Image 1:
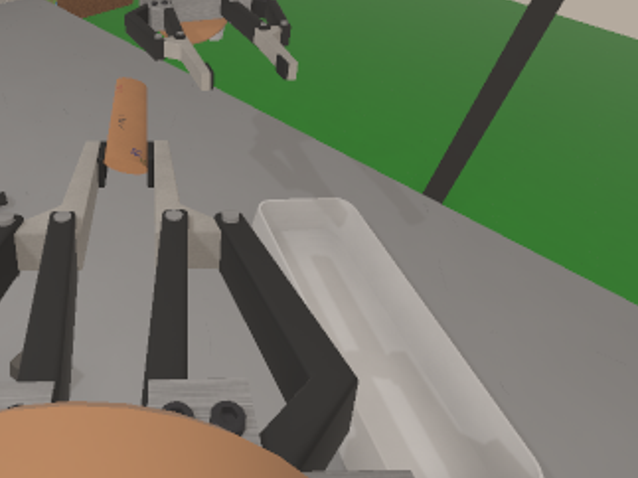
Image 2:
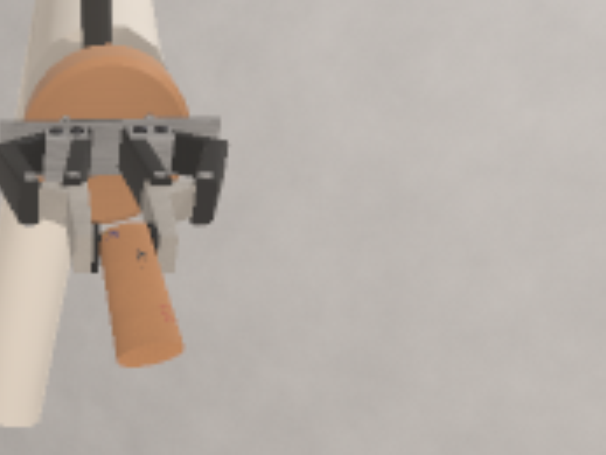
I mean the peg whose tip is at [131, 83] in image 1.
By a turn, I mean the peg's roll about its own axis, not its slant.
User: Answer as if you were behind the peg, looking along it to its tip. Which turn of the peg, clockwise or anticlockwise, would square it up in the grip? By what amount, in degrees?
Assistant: anticlockwise, 16°
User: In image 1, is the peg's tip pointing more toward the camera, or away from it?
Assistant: away
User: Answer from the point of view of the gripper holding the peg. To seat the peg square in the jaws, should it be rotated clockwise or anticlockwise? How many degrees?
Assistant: anticlockwise, 16°
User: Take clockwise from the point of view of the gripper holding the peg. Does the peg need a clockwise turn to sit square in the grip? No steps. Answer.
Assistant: no
